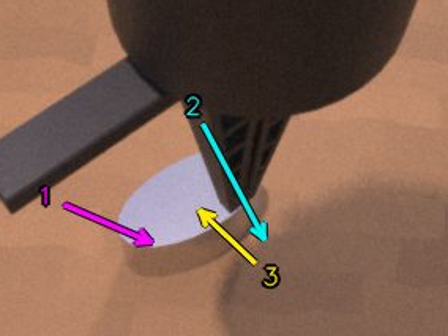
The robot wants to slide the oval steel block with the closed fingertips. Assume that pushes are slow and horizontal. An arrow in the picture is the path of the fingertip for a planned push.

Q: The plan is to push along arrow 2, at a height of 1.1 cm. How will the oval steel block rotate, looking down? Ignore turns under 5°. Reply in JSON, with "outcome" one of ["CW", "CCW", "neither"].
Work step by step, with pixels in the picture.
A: The push goes from (203, 125) to (263, 238).
In the picture, it goes mostly down.
The center of mass is at (191, 214). Projected to the push's height, it's at (192, 220).
The push's line passes right of the center of mass.
Pushing down, right of the center of mass, turns it clockwise.
Answer: {"outcome": "CW"}
